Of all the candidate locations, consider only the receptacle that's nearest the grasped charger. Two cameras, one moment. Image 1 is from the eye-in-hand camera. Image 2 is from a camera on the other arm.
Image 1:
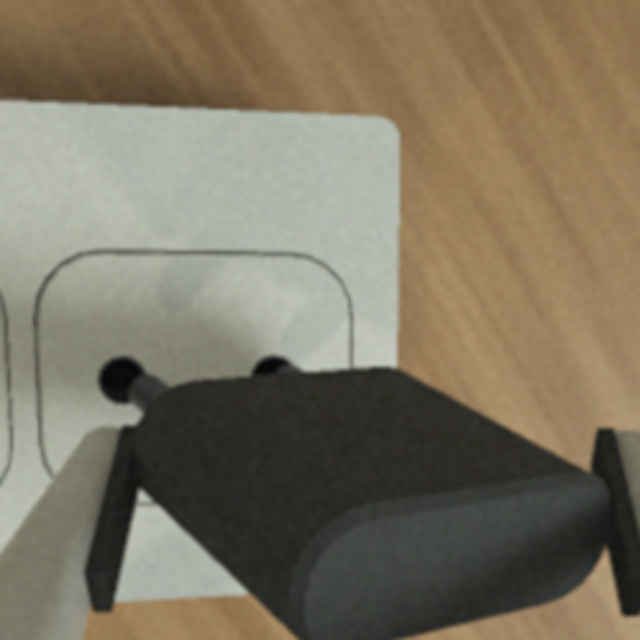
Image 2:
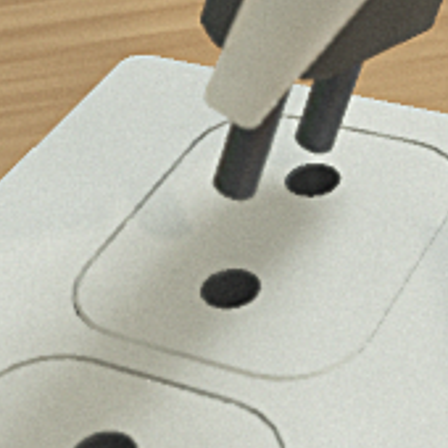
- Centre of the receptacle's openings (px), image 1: (199, 379)
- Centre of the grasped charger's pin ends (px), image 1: (218, 384)
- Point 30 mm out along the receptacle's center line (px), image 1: (228, 403)
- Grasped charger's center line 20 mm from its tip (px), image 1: (303, 445)
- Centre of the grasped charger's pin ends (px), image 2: (274, 168)
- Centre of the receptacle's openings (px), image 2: (273, 231)
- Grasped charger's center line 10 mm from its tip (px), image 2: (304, 80)
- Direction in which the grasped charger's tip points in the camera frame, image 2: [-0.30, 0.88, 0.36]
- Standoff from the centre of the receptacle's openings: 7 mm
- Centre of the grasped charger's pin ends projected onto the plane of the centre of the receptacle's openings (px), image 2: (280, 223)
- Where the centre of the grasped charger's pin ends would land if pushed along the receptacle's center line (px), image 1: (211, 380)
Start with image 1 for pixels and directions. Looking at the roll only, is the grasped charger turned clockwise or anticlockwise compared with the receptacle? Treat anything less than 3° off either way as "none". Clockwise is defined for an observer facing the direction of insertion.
none
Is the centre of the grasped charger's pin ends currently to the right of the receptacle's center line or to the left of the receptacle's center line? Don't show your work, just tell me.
Right
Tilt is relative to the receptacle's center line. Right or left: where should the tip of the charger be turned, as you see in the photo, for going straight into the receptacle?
right
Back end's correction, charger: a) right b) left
b
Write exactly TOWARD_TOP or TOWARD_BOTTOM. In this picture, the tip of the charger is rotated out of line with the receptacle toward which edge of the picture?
TOWARD_TOP
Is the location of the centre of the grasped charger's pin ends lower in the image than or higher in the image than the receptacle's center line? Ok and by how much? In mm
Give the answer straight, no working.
0 mm
